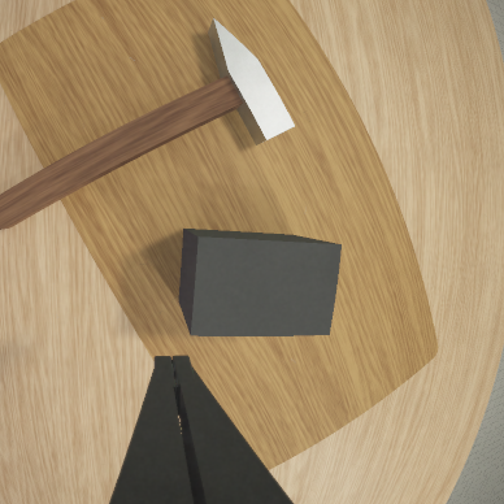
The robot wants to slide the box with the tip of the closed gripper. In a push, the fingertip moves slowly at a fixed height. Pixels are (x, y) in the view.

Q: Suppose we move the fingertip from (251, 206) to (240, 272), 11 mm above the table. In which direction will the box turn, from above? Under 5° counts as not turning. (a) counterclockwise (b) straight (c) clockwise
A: b
